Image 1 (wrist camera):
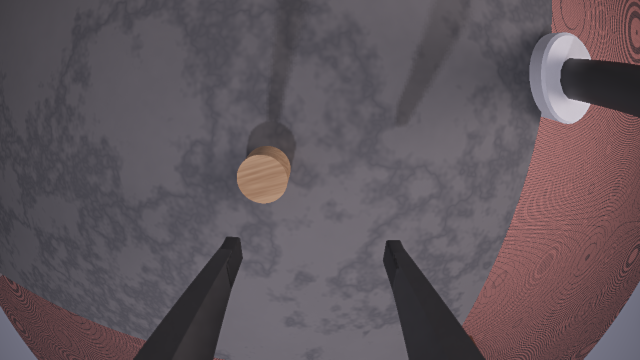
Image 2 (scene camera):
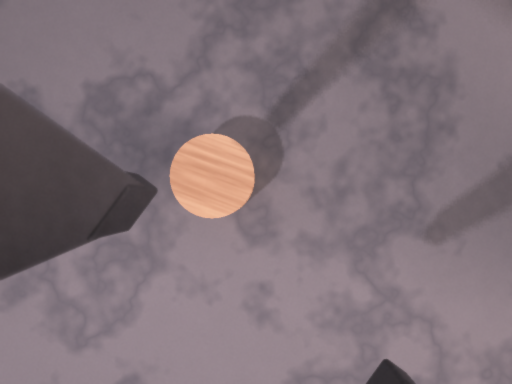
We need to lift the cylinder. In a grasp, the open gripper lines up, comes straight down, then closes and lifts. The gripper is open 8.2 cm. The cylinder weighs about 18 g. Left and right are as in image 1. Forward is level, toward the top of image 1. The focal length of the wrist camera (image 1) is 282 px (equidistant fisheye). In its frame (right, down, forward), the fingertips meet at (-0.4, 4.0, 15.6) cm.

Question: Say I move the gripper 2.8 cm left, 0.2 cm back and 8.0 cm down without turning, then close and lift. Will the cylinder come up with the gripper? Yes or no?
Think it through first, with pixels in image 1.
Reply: Open fingertips: (232, 195) and (329, 198)
Their height above the table: 0.7 cm
Way in: clear.
The fingers overlap it by 1.9 cm from their tips.
They only catch its edge, so the first finger pushes it aside.
Answer: No
